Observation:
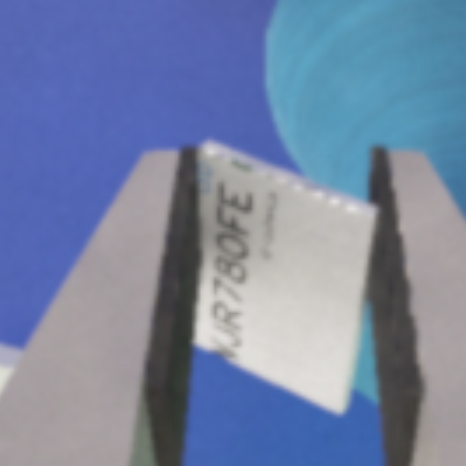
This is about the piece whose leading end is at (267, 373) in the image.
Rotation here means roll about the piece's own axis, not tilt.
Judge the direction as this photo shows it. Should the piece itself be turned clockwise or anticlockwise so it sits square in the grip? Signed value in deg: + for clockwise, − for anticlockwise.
-31
